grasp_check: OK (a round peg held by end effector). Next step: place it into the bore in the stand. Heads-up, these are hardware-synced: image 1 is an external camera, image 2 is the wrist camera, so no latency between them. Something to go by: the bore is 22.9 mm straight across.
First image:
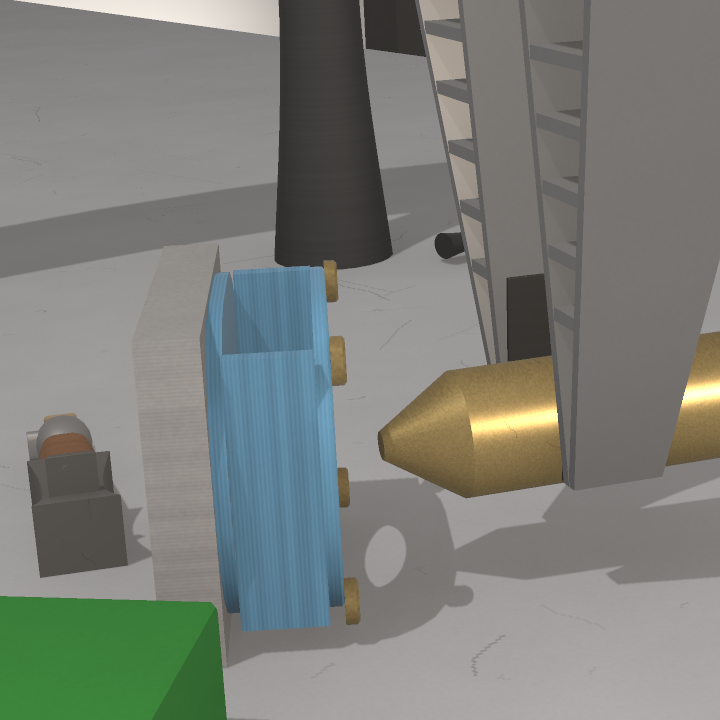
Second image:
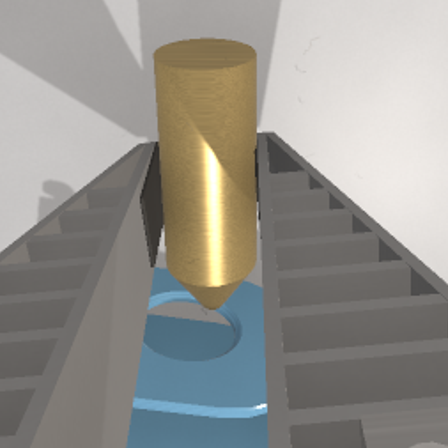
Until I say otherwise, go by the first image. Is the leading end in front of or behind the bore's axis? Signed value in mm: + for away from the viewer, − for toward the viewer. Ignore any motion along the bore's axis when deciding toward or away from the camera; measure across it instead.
-4.8
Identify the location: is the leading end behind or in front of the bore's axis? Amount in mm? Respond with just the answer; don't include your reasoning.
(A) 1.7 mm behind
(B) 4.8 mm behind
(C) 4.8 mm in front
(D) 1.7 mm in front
C
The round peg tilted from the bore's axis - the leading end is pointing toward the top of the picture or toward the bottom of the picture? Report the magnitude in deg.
5 deg down
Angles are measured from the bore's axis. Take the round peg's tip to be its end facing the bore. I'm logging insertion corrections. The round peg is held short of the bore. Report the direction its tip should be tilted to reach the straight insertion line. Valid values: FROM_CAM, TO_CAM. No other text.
FROM_CAM
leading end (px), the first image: (381, 445)
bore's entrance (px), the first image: (334, 442)
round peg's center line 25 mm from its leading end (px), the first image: (538, 421)
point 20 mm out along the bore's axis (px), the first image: (463, 434)
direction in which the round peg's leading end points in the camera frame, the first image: [-0.97, 0.14, -0.18]
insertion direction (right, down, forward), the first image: [-1.00, 0.06, -0.02]
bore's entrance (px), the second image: (187, 323)
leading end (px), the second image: (212, 303)
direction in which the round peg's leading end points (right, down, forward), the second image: [-0.01, 0.91, 0.41]
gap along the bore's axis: 7.0 mm
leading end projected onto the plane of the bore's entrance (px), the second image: (208, 328)
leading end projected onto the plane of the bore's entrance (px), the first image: (335, 448)
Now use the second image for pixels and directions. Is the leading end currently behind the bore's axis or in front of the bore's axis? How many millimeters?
0.5 mm in front
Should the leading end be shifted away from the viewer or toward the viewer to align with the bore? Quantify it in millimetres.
0.5 mm away
